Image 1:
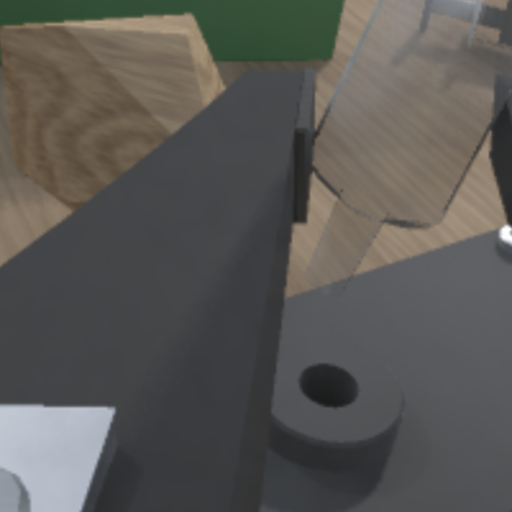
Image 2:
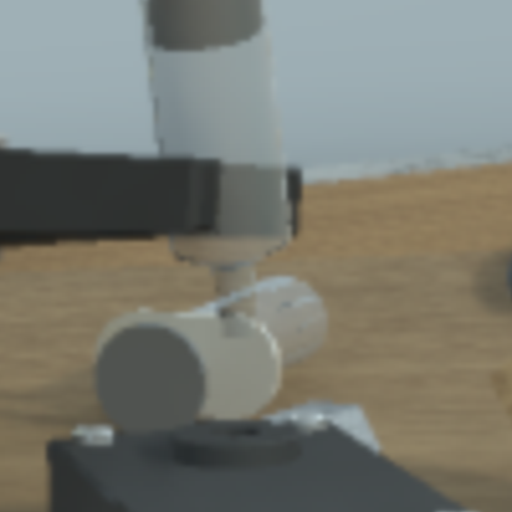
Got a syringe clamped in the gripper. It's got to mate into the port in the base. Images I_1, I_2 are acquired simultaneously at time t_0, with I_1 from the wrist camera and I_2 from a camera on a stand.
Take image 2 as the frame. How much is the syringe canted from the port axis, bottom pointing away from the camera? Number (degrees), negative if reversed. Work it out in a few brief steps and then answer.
If it were straight, the syringe would be seen about 80° from end-on
It's seen about 68° from end-on
Its rear end leans 80 - 68 = 12° closer to the camera, so its bottom points farther from the camera
Final answer: +12
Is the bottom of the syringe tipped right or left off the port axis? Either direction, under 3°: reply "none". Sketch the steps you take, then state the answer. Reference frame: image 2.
Bottom at [240, 332]
30 mm back along its center line: [218, 132]
If it were straight, that would be at [238, 121]
The difference has a component of 20.6 px left
At about 7.49 px/mm, that's 20.6 / 7.49 = 2.8 mm
Its rear end leans asin(2.8 / 30) = 5° that way, so its bottom points right
Final answer: Right
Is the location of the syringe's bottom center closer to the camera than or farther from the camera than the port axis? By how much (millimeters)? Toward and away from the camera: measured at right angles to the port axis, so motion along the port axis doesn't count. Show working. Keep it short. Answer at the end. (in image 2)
Image 2: bottom at [240, 332], port at [234, 431]
Image 1: bottom at [324, 281], port at [329, 385]
Let g be the gap along the axis, d the offset away from image 2's camera, and s the offset to the right in image 2
s ≈ 1.0 mm
In image 2 it looks 14.0 mm out along the axis: 0.98 g + 0.2 d = 14.0
In image 1 it looks -3.1 mm across the axis (right is positive): -0.84 d - 0.54 s = -3.1
Solving: g = 13.7 mm, d = 3.0 mm
Final answer: Farther, 3.0 mm
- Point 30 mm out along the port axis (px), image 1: [384, 153]
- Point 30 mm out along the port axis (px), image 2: [232, 221]
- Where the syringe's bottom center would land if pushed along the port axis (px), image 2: [241, 426]
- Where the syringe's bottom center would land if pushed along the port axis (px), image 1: [301, 383]
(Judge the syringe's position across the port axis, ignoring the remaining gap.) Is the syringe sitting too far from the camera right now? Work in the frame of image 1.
No
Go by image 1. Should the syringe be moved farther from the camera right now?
Yes
